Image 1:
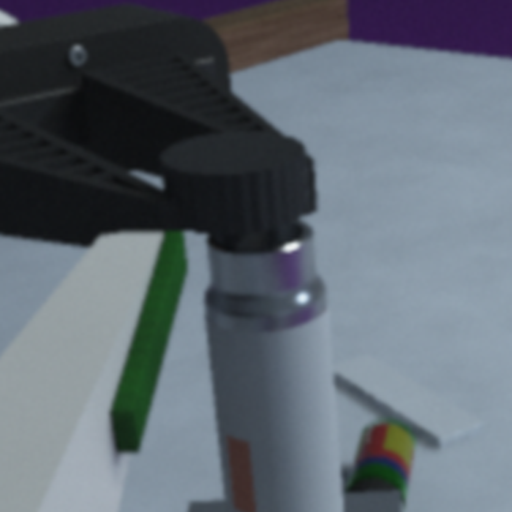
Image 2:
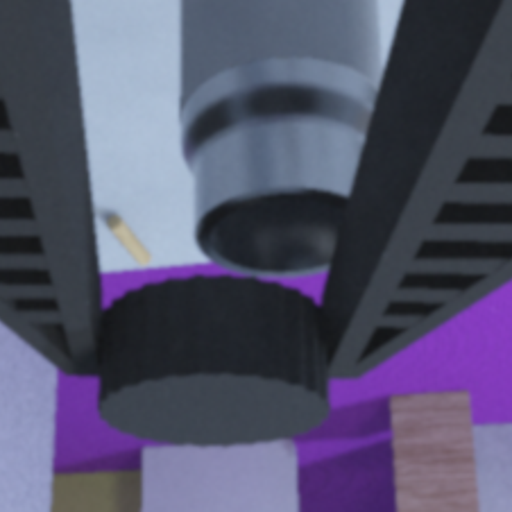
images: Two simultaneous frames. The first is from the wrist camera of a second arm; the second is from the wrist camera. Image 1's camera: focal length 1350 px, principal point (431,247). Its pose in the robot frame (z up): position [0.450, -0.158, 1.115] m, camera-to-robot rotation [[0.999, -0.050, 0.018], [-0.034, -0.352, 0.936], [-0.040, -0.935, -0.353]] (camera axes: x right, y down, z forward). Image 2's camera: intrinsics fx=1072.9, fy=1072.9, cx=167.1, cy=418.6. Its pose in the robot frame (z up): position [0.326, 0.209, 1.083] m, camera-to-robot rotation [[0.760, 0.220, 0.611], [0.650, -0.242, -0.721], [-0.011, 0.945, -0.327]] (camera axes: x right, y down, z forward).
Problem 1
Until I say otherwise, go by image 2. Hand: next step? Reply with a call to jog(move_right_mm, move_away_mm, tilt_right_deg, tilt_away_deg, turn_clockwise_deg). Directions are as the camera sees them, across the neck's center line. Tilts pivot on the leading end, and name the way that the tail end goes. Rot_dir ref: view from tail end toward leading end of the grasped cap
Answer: jog(9.6, -5.6, 0, -1, 0)
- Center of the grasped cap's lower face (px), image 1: (238,209)
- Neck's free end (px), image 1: (259,233)
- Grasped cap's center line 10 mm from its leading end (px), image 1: (234,164)
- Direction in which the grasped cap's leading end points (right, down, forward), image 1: [0.03, 0.93, 0.37]
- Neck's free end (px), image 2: (284,238)
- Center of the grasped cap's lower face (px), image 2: (213,323)
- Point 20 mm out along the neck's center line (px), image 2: (288,381)
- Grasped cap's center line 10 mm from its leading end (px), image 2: (213,393)
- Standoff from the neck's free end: 9 mm
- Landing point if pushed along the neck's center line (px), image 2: (212,260)
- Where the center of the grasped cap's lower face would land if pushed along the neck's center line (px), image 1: (242,251)
